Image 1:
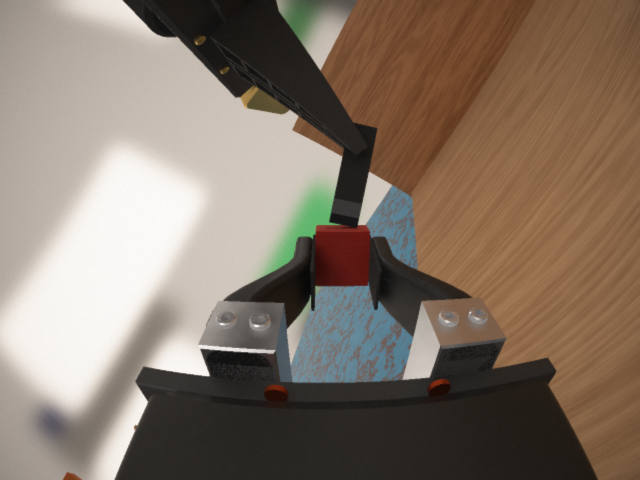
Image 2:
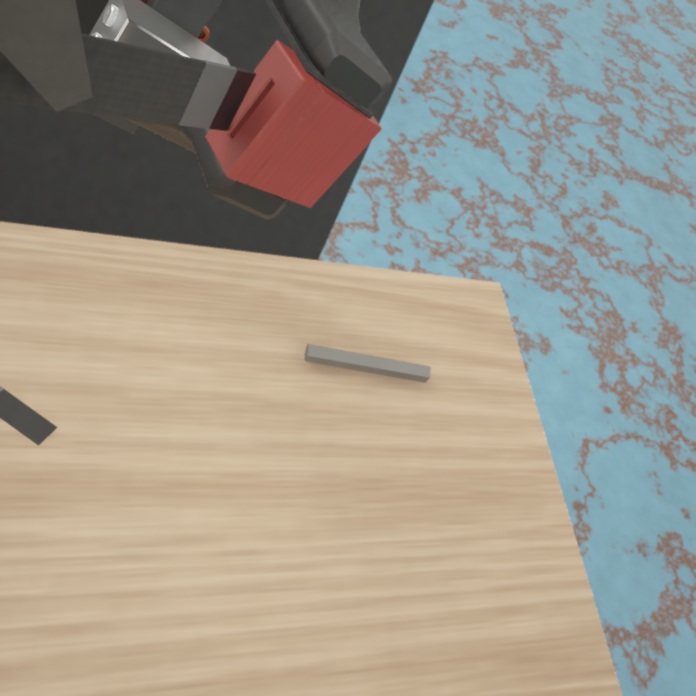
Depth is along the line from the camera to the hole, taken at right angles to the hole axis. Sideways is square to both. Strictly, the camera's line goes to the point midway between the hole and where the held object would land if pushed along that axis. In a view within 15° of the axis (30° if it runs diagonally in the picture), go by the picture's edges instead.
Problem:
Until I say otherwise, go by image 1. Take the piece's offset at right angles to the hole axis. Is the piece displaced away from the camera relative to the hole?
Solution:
No

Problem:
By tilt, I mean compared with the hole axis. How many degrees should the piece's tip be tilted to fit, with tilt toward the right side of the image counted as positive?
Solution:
11°

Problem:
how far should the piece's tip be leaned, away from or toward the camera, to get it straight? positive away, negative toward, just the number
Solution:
+7°
